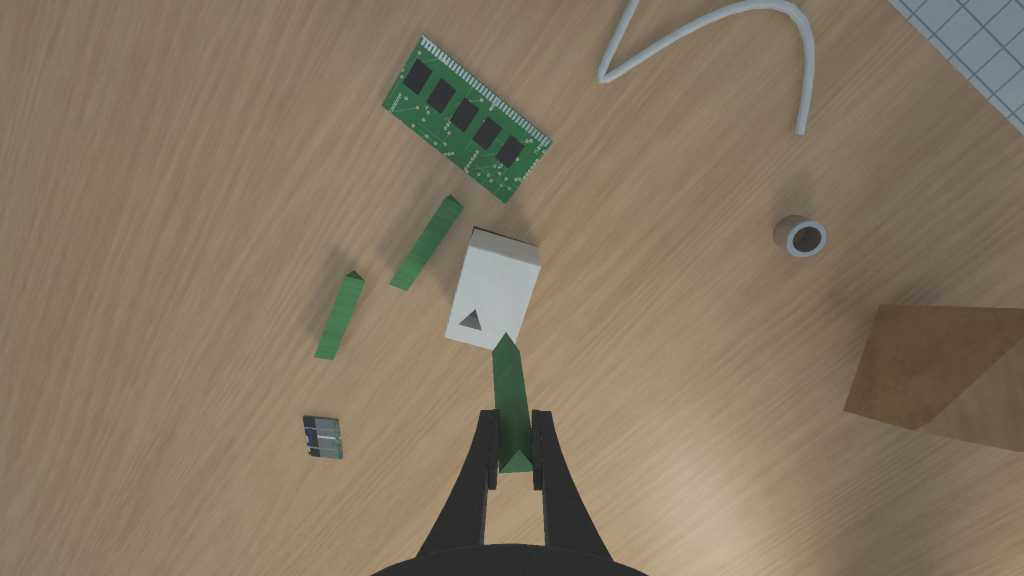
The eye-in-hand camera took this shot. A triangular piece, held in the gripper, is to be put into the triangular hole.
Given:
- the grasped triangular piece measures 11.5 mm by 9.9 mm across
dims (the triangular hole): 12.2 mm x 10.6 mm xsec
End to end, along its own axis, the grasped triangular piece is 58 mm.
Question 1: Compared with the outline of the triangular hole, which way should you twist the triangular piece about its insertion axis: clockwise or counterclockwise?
Twist it clockwise.
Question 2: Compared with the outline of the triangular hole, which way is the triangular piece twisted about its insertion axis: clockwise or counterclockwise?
It's twisted counterclockwise.
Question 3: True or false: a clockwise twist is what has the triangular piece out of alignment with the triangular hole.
False
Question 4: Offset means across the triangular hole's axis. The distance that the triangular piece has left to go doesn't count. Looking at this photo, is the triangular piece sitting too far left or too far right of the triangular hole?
It's sitting too far right.
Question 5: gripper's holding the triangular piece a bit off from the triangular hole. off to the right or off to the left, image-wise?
to the right
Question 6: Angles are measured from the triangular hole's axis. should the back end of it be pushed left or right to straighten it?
left
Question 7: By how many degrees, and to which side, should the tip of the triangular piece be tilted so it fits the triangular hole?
7° to the right
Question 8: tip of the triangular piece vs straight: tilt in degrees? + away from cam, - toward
-7°
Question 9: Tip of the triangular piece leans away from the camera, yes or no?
No
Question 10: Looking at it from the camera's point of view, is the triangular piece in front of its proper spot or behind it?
front
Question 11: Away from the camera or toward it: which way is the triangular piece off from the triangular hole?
toward
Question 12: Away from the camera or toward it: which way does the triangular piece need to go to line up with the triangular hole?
away
